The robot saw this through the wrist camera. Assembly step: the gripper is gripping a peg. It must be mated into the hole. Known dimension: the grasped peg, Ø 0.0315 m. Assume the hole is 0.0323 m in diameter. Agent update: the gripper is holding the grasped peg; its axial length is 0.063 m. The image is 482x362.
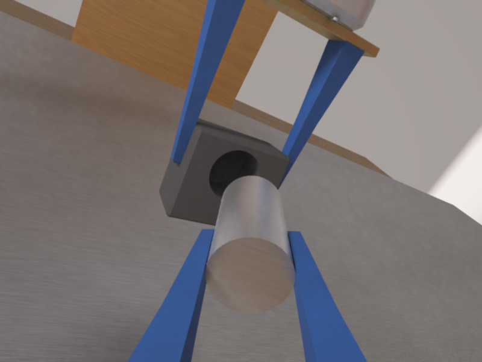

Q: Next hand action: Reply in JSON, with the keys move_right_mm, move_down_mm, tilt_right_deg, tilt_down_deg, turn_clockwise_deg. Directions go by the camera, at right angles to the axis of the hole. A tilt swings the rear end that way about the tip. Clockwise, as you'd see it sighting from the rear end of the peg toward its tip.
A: {"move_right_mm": 1.5, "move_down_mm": -3.5, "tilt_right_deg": 22, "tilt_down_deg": 4, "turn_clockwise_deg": 0}
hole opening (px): (235, 175)
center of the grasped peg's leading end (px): (251, 204)
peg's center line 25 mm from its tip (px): (250, 226)
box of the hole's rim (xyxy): [209, 150, 260, 200]
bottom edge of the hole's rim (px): (235, 199)
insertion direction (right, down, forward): [-0.34, -0.39, 0.86]
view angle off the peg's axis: 24 degrees
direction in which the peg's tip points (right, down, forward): [0.04, -0.34, 0.94]
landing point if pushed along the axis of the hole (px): (232, 181)
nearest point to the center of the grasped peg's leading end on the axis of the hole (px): (254, 197)
